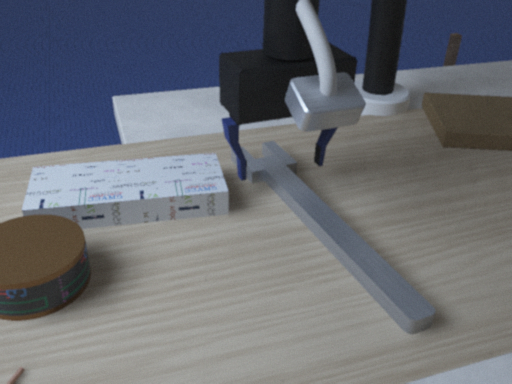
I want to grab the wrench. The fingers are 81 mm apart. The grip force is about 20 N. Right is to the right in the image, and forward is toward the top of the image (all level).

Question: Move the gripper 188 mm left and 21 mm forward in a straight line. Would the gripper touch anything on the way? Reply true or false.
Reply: true
